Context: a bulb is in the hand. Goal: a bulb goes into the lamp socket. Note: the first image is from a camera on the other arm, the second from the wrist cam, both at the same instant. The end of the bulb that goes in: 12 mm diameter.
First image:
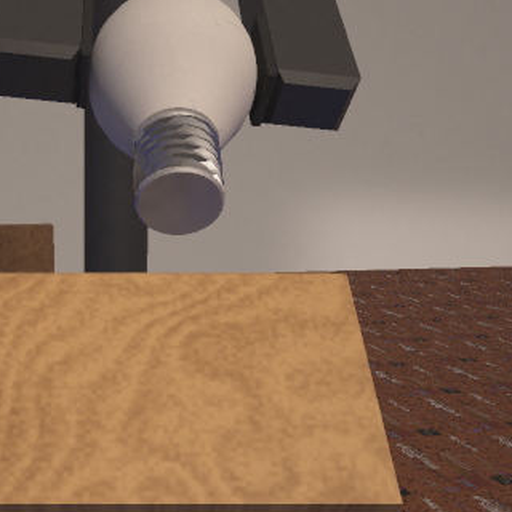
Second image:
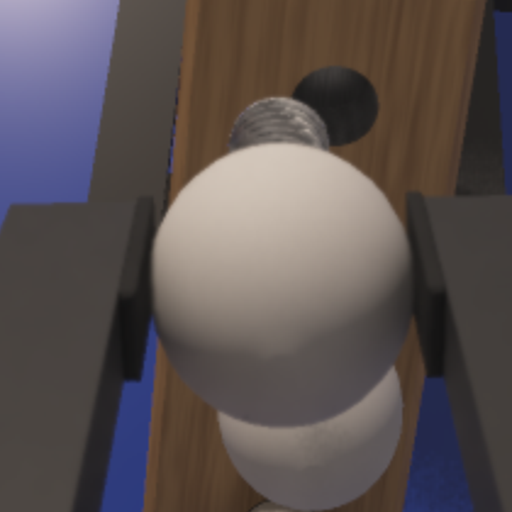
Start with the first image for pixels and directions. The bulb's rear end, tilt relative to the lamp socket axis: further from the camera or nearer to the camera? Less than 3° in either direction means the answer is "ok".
ok

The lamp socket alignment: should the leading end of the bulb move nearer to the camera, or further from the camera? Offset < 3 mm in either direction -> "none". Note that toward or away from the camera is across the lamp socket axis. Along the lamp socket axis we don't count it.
Further
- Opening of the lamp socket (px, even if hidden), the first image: (110, 376)
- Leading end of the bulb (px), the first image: (179, 205)
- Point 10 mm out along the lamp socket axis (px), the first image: (111, 310)
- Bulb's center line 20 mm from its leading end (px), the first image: (173, 108)
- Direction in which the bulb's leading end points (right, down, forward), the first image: [0.00, 0.82, -0.58]
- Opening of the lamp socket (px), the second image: (334, 106)
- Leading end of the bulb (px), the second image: (278, 139)
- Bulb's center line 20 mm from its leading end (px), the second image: (280, 237)
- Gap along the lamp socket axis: 22.3 mm
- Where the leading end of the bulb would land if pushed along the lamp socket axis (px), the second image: (277, 60)
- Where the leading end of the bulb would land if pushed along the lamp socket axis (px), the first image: (189, 345)
